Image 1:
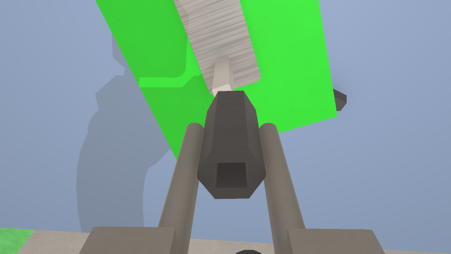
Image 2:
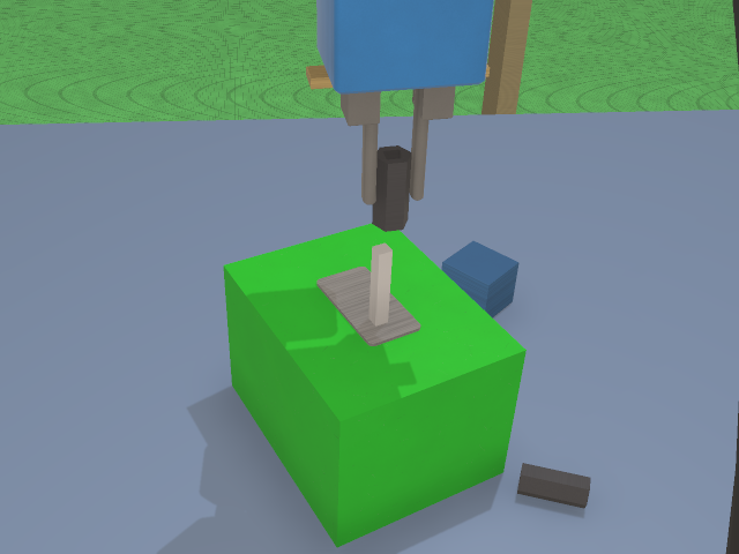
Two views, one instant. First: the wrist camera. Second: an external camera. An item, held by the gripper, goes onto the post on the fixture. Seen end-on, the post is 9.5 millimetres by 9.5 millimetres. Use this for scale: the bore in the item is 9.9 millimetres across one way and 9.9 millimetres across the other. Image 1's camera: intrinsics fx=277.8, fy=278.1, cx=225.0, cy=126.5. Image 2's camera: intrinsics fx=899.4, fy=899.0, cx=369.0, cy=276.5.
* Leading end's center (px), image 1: (231, 110)
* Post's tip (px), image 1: (223, 94)
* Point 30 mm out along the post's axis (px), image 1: (222, 121)
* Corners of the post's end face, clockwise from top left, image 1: (211, 89), (229, 83), (235, 100), (217, 105)
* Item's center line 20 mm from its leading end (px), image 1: (231, 132)
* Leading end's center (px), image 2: (390, 222)
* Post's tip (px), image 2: (382, 248)
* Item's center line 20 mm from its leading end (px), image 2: (391, 193)
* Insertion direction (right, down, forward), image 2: [-0.04, 0.80, 0.59]
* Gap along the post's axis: 18.8 mm
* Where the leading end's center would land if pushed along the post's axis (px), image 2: (388, 248)
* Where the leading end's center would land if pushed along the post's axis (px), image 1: (230, 94)
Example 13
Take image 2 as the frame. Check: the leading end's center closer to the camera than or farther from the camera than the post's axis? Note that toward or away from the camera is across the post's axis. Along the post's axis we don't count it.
Farther
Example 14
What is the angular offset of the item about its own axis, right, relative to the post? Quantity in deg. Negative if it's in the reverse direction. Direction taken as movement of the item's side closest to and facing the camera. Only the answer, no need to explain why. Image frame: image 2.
-16
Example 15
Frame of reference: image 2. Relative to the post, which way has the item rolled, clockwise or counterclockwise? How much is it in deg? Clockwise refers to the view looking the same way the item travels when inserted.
16° clockwise
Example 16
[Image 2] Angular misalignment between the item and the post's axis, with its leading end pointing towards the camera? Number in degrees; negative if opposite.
-1
